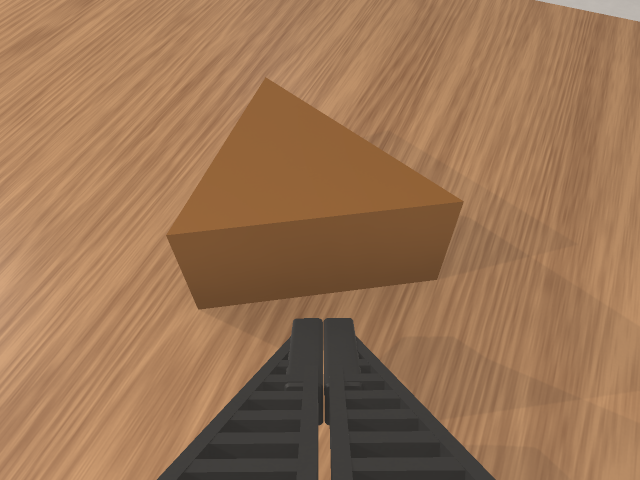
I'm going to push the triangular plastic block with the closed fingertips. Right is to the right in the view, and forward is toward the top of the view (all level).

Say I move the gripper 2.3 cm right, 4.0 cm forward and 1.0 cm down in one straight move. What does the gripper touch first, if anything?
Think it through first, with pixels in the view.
Path of the gripper's tip: (323, 334) to (388, 240)
Height above the table: 2.7 cm to 1.7 cm
After 3.3 cm, a finger hits the triangular plastic block at (348, 253).
Answer: The triangular plastic block

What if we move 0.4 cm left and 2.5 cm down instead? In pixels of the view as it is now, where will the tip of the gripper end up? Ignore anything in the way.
(310, 368)
